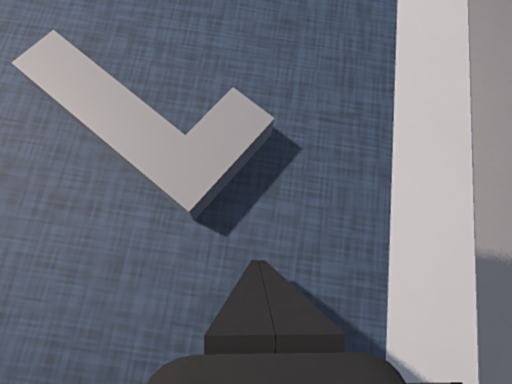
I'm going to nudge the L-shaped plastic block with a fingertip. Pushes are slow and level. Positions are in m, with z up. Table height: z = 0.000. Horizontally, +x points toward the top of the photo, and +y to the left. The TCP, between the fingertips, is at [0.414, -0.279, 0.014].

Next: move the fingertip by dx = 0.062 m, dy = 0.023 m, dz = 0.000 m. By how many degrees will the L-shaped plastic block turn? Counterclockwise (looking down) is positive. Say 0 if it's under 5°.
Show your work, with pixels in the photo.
The push goes from [257, 273] to [213, 150].
In the photo, it goes mostly up.
The center of mass is at [147, 126].
The push's line passes right of the center of mass.
Pushing up, right of the center of mass, turns it counterclockwise.
Answer: 10

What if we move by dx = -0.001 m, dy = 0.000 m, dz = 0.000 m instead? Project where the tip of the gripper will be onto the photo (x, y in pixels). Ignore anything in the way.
[257, 275]

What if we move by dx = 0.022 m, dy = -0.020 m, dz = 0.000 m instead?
[298, 227]

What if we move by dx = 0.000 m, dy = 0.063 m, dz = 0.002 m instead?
[120, 272]
